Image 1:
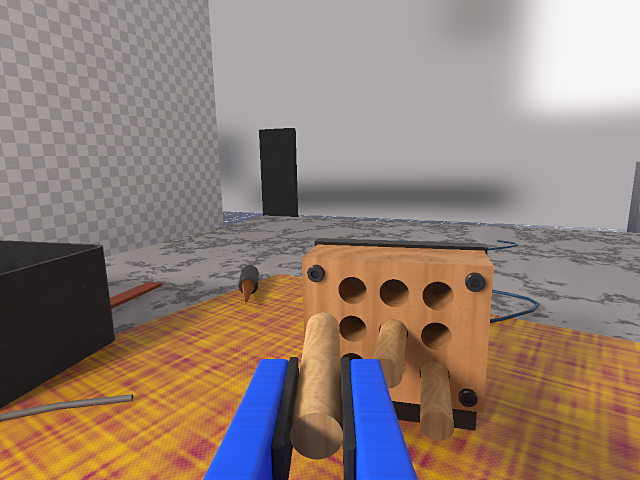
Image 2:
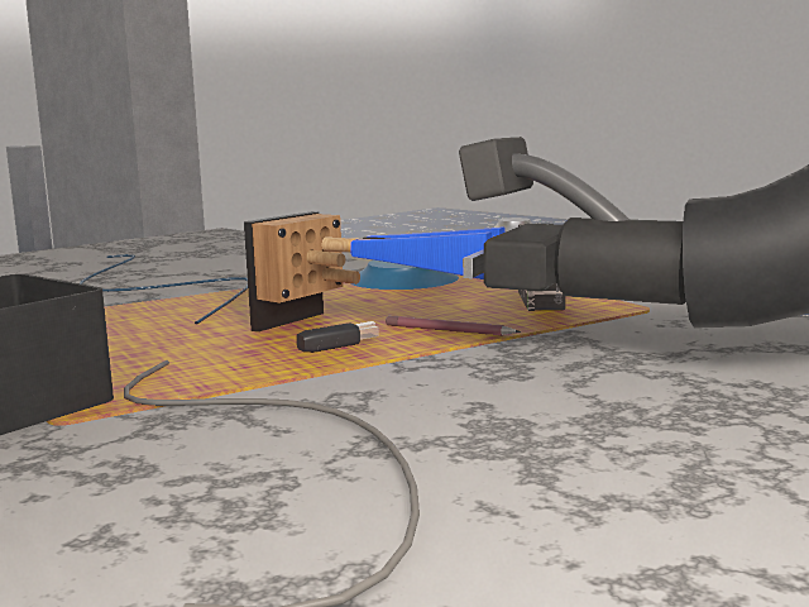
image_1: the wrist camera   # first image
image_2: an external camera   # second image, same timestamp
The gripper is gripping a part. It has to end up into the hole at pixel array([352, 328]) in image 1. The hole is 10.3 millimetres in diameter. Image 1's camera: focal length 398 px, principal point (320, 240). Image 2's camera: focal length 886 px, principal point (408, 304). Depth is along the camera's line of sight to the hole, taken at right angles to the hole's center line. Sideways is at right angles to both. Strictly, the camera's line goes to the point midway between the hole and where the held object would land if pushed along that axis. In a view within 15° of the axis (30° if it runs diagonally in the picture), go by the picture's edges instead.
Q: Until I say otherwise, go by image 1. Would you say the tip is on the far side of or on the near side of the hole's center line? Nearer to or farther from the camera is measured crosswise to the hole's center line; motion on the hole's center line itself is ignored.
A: Near side

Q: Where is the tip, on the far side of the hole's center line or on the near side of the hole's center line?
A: Near side

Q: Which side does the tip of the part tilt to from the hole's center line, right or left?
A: Left
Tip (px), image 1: (323, 328)
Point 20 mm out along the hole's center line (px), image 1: (341, 354)
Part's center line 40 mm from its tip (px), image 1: (317, 417)
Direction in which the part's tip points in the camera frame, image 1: [0.03, -0.21, 0.98]
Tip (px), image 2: (325, 244)
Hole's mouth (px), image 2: (296, 259)
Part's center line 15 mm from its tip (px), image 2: (344, 245)
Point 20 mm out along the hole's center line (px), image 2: (317, 262)
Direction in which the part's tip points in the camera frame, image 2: [-0.90, -0.07, 0.43]
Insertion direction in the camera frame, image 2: [-0.79, -0.11, 0.61]
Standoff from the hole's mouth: 31.4 mm
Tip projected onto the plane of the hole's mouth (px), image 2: (292, 240)
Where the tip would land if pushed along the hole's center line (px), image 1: (343, 292)
